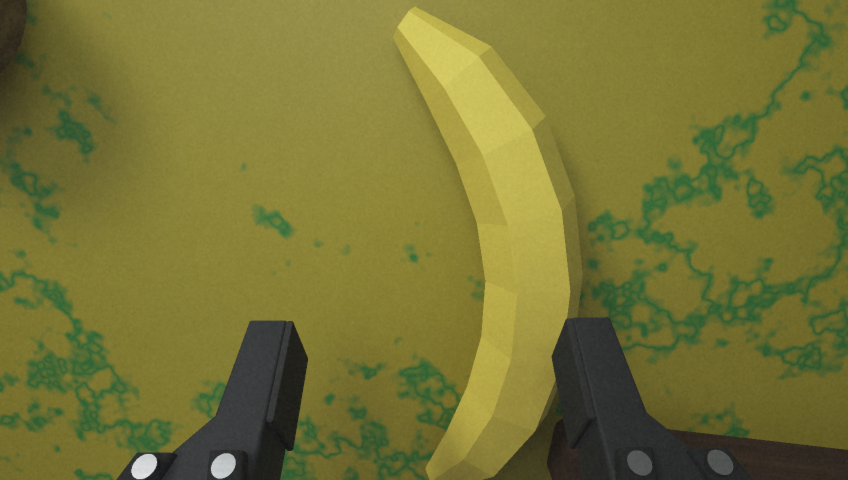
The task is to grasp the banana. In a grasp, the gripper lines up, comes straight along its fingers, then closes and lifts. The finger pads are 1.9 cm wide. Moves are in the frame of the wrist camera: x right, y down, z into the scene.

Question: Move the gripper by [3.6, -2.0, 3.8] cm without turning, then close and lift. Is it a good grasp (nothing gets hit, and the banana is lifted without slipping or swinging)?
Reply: Yes
